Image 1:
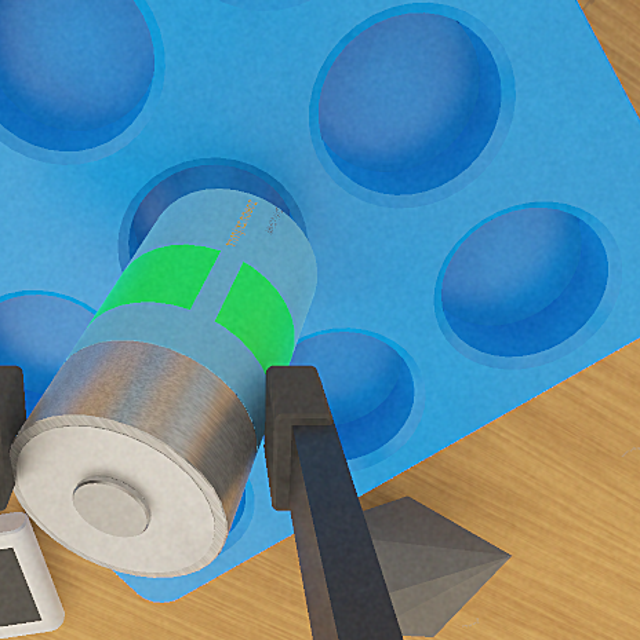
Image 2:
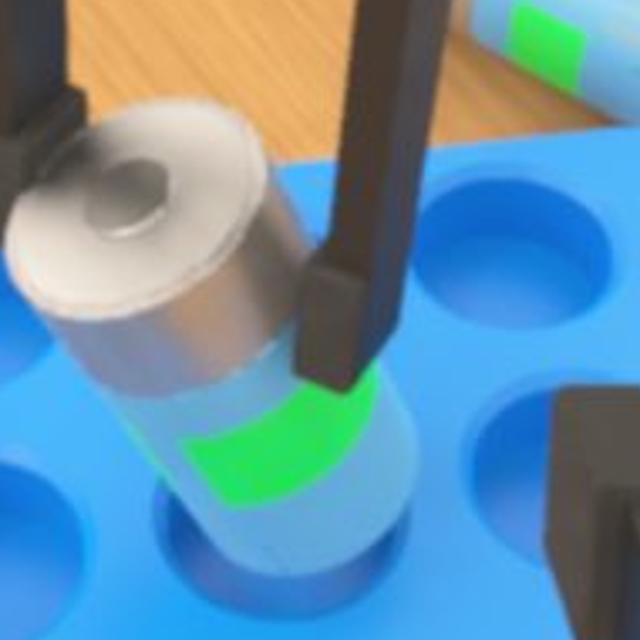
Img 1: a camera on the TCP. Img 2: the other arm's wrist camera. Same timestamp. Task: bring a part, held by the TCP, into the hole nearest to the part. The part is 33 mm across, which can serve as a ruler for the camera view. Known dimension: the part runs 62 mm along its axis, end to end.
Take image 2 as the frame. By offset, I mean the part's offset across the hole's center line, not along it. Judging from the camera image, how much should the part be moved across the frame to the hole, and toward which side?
3.7 mm toward the left
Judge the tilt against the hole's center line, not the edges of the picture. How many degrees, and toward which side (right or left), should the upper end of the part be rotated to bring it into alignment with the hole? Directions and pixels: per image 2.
21° to the right
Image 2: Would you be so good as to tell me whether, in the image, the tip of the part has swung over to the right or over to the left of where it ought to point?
It has swung 21° over to the right.
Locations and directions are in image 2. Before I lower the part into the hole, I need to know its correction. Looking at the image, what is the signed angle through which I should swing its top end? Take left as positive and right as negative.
-21°
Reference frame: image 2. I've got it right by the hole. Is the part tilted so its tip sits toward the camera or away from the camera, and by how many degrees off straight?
Tip away from the camera, 2°
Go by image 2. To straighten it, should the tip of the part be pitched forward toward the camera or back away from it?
The tip should be pitched forward toward the camera.
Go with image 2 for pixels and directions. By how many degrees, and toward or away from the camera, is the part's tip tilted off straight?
2 degrees, away from the camera.
